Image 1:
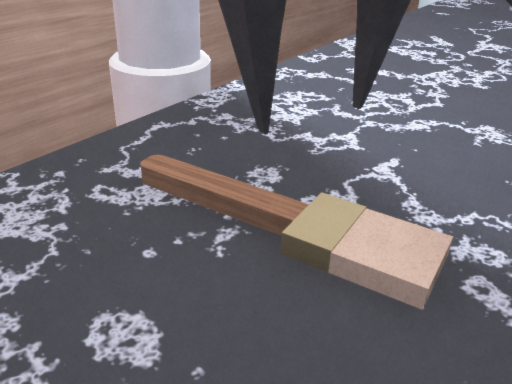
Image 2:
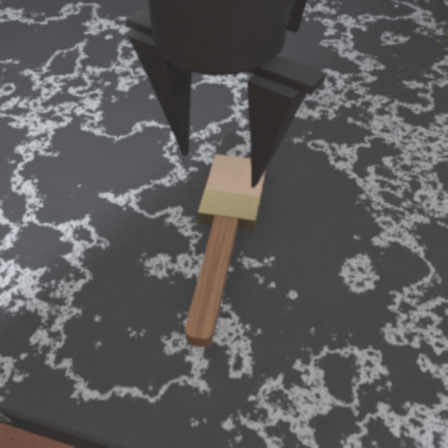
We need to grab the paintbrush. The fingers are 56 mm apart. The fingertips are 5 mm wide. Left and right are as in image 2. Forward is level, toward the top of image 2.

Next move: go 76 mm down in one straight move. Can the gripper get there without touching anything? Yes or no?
No
